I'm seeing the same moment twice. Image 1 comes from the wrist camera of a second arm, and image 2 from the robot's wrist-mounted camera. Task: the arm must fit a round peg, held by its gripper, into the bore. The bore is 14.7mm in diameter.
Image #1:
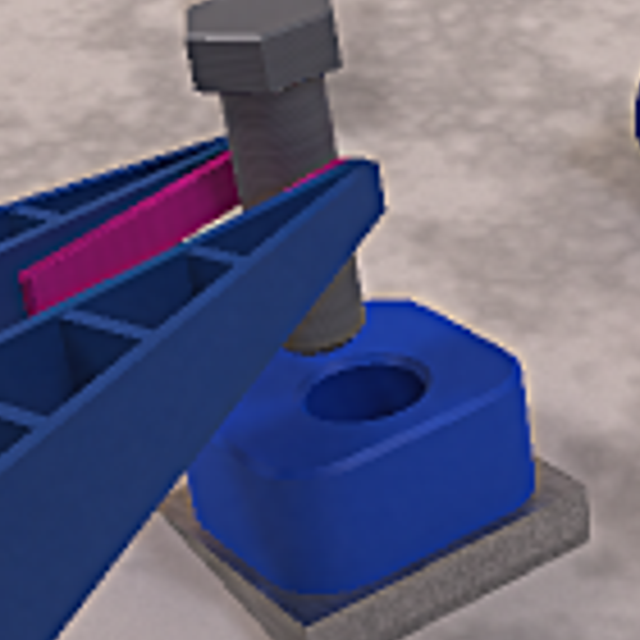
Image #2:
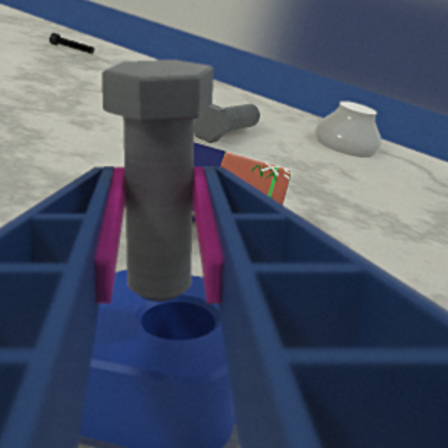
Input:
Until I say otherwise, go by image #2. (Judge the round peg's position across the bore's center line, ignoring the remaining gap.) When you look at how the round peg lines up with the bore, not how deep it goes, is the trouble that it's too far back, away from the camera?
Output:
No
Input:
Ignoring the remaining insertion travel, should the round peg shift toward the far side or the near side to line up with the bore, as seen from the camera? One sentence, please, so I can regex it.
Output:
It should shift toward the far side.
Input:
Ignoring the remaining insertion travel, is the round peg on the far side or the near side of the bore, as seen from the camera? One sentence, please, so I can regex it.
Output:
It is on the near side.
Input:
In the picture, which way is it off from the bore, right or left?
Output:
left
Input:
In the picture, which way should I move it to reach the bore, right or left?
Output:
right
